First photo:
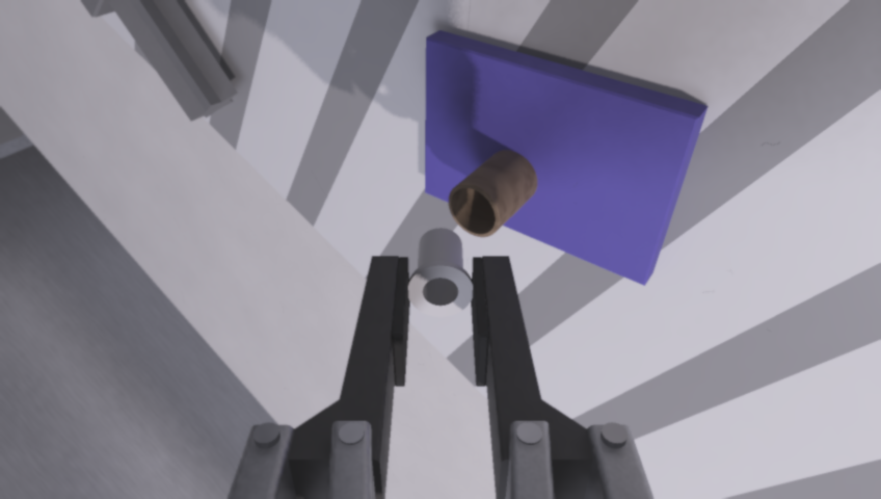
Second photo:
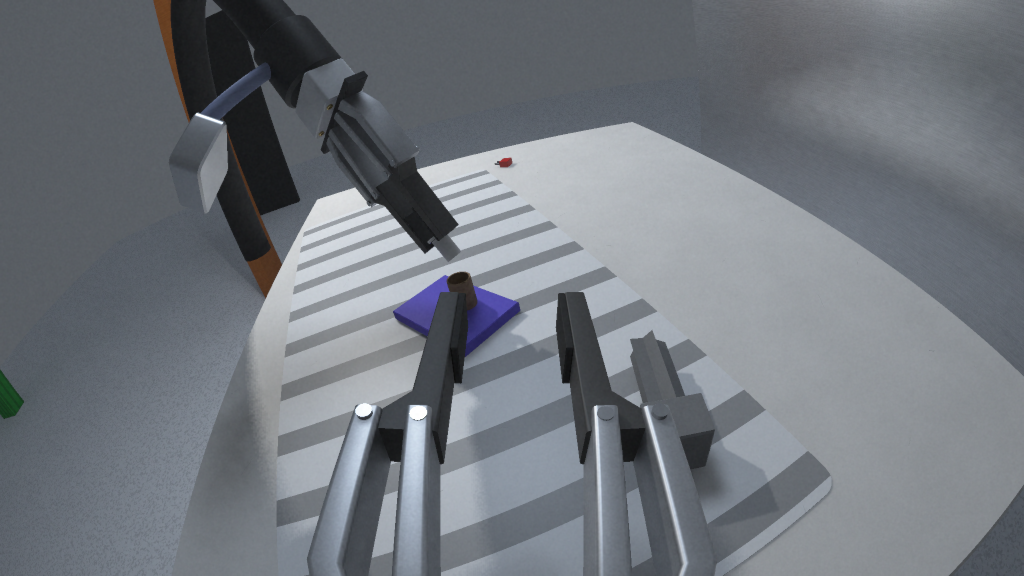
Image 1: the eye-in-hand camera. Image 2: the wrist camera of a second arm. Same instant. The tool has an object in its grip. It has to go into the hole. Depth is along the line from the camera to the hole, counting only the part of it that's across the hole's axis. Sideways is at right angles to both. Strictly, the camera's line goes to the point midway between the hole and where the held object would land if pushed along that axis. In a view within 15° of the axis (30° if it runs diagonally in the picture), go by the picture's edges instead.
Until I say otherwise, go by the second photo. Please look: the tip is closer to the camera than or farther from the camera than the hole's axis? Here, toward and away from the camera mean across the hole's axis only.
Farther
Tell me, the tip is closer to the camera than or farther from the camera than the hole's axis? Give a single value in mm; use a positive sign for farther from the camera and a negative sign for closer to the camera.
1.3
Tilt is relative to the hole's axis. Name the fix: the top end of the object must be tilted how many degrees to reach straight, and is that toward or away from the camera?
27 degrees toward the camera
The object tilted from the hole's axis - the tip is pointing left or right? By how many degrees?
Right, 23°
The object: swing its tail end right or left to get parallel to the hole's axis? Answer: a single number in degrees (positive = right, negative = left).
23
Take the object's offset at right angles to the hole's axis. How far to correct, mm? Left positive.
1.7 mm
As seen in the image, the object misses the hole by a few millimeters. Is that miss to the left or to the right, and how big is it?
To the right, 1.7 mm
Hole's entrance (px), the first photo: (472, 211)
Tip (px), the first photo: (440, 246)
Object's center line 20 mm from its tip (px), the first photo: (440, 290)
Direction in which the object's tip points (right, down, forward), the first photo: [0.00, -0.57, 0.82]
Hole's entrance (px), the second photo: (458, 277)
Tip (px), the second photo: (454, 256)
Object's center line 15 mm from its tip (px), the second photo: (441, 240)
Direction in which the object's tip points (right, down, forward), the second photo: [0.62, 0.77, 0.15]
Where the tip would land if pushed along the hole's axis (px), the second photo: (460, 276)
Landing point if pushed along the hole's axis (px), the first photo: (472, 217)
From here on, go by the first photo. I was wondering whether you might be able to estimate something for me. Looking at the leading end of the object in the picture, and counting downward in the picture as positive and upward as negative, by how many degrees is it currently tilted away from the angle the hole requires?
-25°
